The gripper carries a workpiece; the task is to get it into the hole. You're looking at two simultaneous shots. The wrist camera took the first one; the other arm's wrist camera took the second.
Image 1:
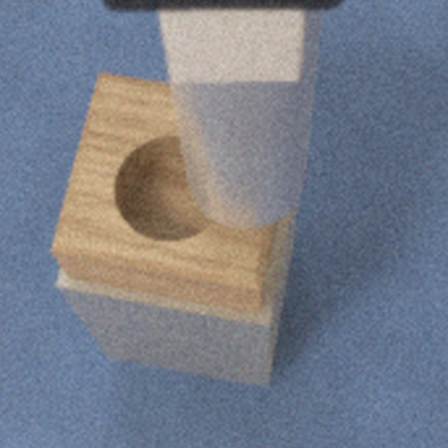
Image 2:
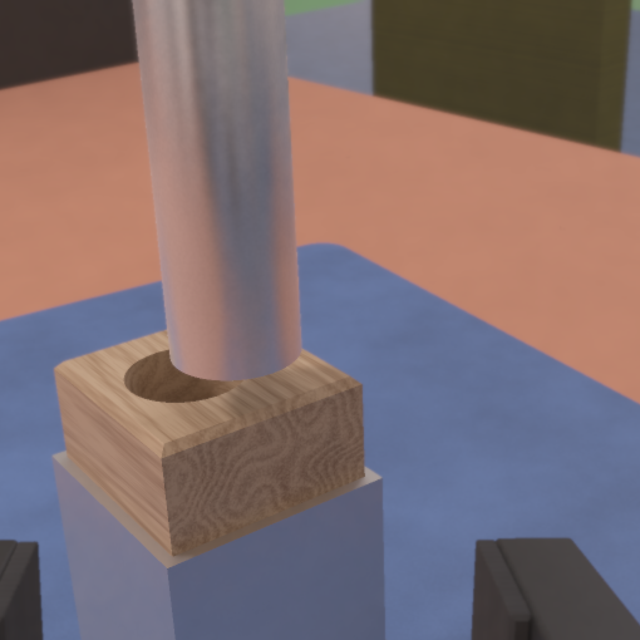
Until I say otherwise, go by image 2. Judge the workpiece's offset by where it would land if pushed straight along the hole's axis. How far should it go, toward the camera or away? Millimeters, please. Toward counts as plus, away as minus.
-14.2 mm

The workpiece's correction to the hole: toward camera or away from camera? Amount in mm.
Away from camera, 14.2 mm.

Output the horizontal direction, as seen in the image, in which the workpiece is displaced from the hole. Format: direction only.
right

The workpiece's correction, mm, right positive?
-10.4 mm
